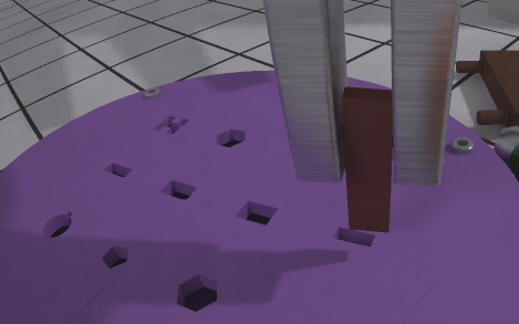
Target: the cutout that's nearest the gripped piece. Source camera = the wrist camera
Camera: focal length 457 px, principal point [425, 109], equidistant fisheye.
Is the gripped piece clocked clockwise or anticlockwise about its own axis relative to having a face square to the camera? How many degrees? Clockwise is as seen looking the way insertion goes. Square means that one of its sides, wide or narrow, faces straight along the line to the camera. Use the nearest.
7° clockwise

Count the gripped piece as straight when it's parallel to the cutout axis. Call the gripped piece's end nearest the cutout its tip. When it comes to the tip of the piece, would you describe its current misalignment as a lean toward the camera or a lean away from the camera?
Away

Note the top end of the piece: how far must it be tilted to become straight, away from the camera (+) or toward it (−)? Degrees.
8°

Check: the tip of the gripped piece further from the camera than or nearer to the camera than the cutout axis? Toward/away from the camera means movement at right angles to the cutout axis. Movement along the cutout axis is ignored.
Nearer

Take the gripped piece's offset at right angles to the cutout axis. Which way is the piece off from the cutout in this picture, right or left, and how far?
Right, 3.2 mm

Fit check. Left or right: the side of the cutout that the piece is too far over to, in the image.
Right

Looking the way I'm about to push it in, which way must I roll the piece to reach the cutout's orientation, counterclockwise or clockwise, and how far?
Clockwise, 12°.

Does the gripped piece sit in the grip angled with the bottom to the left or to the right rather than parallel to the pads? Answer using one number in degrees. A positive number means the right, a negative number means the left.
-4

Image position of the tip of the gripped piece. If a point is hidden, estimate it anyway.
[369, 225]

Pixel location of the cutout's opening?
[354, 236]

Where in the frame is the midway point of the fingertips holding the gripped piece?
[371, 162]

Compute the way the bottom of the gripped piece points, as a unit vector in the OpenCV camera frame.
[-0.08, 0.80, 0.60]

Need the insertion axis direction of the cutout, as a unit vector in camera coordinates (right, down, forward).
[-0.03, 0.87, 0.49]

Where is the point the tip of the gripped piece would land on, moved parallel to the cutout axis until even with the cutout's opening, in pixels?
[371, 250]
